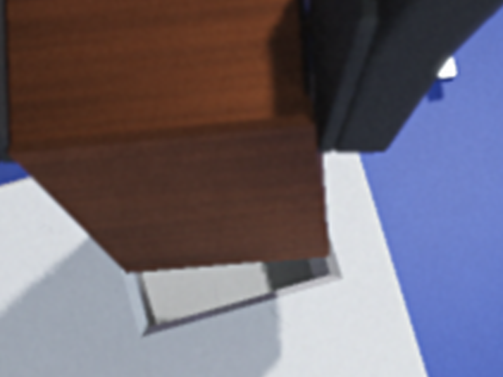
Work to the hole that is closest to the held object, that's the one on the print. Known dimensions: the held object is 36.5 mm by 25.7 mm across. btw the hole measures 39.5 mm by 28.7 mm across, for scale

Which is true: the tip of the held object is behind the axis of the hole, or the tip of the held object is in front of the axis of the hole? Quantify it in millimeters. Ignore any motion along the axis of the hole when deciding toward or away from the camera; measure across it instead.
in front, 1.1 mm
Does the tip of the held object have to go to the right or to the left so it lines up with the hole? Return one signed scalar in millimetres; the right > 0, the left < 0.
-1.8
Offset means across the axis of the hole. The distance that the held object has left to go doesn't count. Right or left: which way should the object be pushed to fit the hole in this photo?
It should be pushed to the left.
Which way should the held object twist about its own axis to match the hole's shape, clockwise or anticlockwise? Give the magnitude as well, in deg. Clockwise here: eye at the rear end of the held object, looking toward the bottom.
anticlockwise, 13°
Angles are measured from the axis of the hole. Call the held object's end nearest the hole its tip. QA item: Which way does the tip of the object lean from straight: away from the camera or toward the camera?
The tip leans 2° toward the camera.
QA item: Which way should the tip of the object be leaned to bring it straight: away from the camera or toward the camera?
The tip should be leaned 2° away from the camera.
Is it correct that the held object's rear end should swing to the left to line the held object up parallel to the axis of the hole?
no
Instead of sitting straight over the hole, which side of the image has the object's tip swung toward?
Right
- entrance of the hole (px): [220, 233]
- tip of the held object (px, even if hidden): [224, 196]
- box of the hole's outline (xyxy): [109, 143, 331, 325]
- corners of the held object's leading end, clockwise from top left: [126, 141], [316, 123], [325, 253], [132, 270]
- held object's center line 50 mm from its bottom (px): [163, 58]
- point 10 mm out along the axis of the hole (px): [217, 218]
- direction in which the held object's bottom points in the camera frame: [0.09, 0.10, 0.99]
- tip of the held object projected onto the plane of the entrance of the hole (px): [230, 237]
